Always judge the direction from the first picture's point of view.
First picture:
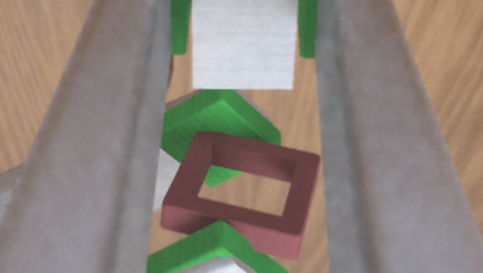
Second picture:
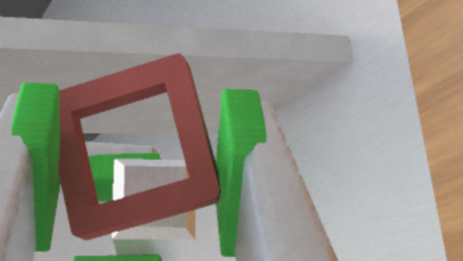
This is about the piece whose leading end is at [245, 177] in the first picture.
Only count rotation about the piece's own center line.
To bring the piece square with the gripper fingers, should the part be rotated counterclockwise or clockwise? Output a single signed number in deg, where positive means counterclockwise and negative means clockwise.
15
